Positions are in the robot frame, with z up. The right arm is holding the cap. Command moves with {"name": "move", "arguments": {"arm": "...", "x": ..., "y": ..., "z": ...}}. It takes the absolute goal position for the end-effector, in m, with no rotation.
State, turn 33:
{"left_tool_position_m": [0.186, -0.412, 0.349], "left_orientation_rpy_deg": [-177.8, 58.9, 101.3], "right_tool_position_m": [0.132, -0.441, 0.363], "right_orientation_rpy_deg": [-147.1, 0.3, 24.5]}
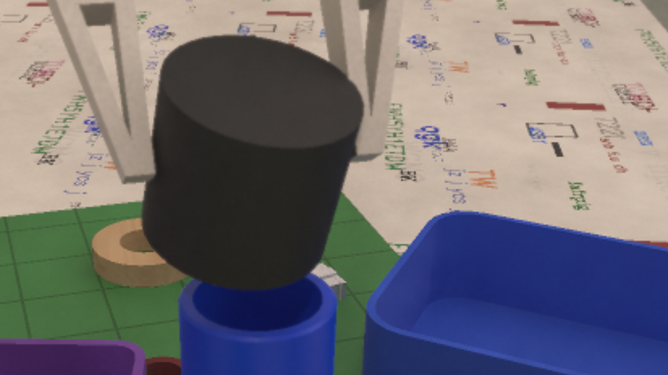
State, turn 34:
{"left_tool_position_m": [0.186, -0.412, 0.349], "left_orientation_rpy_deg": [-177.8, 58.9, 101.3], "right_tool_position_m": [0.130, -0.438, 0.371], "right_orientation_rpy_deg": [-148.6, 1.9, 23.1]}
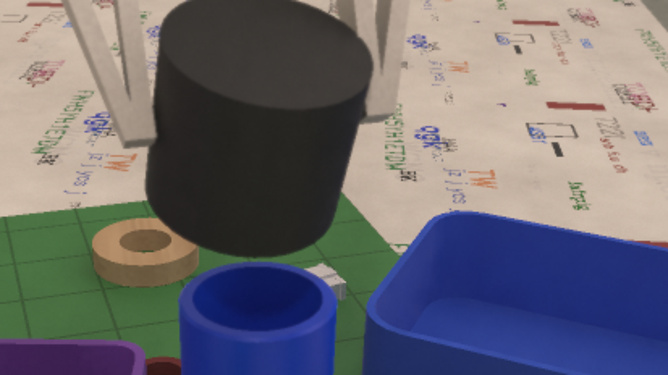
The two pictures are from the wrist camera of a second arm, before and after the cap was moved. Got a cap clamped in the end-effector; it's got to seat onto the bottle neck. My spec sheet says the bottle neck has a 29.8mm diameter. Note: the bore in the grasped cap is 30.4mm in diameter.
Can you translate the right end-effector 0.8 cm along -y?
{"name": "move", "arguments": {"arm": "right", "x": 0.130, "y": -0.446, "z": 0.371}}
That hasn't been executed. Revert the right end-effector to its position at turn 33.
{"name": "move", "arguments": {"arm": "right", "x": 0.132, "y": -0.441, "z": 0.363}}
